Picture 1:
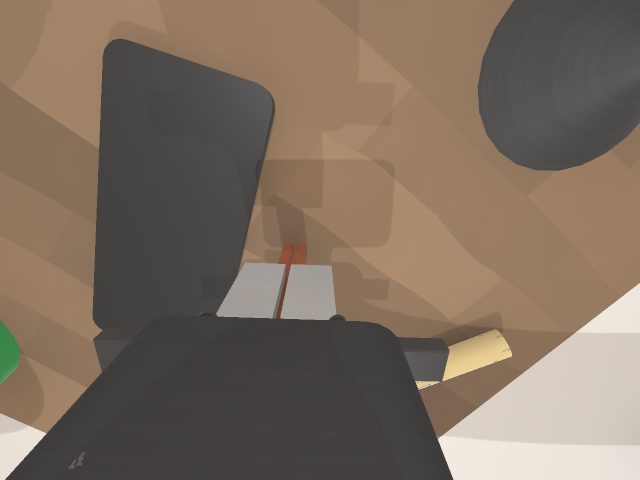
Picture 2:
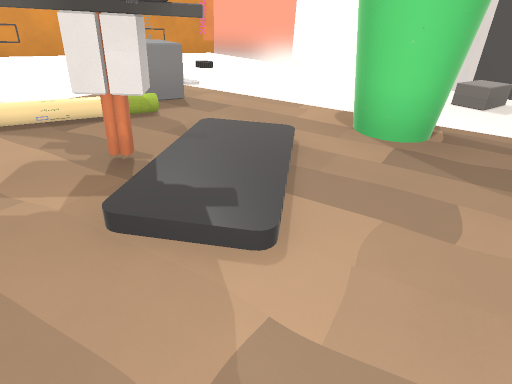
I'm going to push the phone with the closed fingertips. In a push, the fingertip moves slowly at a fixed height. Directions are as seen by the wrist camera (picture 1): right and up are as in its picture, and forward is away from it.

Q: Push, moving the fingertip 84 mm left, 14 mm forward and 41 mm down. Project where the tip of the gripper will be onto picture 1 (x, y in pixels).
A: (150, 322)

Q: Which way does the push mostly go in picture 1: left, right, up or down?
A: left

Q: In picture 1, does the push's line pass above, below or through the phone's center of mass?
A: Below it

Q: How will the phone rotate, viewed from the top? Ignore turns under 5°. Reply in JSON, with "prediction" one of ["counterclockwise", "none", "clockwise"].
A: {"prediction": "clockwise"}

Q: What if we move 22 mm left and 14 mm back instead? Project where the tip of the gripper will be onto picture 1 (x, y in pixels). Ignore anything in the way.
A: (247, 254)
